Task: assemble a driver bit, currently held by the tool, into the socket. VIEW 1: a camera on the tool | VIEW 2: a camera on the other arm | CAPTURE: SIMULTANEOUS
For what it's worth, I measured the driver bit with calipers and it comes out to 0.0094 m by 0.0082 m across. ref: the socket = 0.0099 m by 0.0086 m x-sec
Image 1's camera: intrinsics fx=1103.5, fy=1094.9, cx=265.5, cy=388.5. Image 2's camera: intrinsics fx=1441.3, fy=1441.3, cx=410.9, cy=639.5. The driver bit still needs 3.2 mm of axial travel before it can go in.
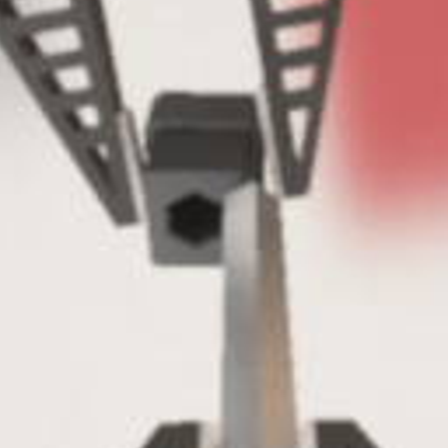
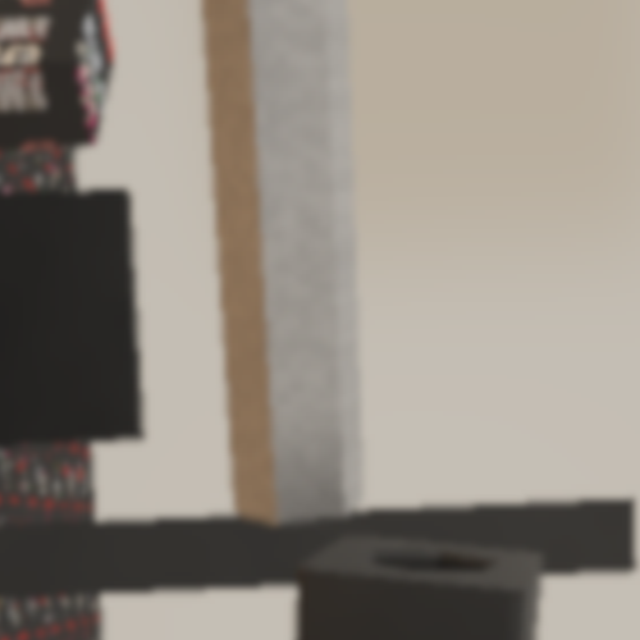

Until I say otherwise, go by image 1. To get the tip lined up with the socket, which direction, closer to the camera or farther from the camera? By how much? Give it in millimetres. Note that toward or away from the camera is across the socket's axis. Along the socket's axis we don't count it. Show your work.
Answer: Image 1: tip at [252, 210], socket at [196, 221]
Image 2: tip at [299, 512], socket at [428, 560]
Let g be the gap along the axis, d the offset away from image 1's camera, and s the offset to the right in image 1
s ≈ 8.1 mm
In image 1 it looks -3.1 mm out along the axis: 0.55 g + 0.83 d - 0.04 s = -3.1
In image 2 it looks 2.7 mm out along the axis: 0.99 g + 0.15 d + 0.05 s = 2.7
Solving: g = 3.1 mm, d = -5.4 mm
=> 5.4 mm farther
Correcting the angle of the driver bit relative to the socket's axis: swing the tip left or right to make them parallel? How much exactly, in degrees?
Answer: 3° right
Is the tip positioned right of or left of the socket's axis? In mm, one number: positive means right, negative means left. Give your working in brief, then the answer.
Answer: Tip at [252, 210], socket at [196, 221]
Gap along the axis ≈ 3.2 mm
Pushed straight in, it lands at [253, 198]
Its miss has a component of 53.1 px right
Scale that way ≈ 6.59 px/mm
Offset = 53.1 / 6.59 = 8.1 mm
=> 8.1
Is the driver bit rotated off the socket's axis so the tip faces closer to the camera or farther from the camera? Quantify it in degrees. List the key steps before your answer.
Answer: If it were straight, the driver bit would be seen about 32° from end-on
It's seen about 24° from end-on
Its back end leans 32 - 24 = 8° closer to the camera, so its tip points farther from the camera
=> 8° farther
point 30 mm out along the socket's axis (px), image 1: [175, 343]
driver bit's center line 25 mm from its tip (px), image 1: [254, 290]
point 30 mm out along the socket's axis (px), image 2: [459, 129]
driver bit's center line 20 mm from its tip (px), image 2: [285, 218]
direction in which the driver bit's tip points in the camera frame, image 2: [0.02, 0.94, 0.33]
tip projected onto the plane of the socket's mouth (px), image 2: [297, 557]
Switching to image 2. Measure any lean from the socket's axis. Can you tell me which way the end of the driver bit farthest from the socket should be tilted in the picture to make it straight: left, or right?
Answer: Right
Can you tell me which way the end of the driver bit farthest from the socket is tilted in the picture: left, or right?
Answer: Left
